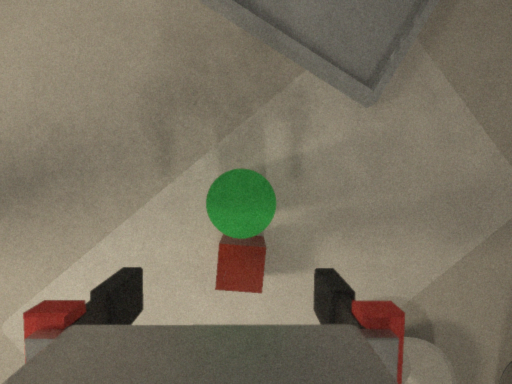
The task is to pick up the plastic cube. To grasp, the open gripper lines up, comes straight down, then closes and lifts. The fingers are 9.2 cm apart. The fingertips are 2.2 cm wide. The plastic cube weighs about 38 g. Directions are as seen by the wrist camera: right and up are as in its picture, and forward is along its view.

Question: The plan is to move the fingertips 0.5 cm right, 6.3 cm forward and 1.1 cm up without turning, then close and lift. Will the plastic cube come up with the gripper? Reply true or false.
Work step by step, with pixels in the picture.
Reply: Open fingertips: (185, 245) and (302, 246)
Their height above the table: 2.2 cm
Way in: clear.
The fingers overlap it by 1.3 cm from their tips.
Width at the pads: 3.5 cm
Once gripped, the pads press on it head-on.
Weight: about 38 g
Center of mass: (241, 261), 1.3 cm horizontally from the middle of where it's gripped
The pads can hold that.
Answer: true
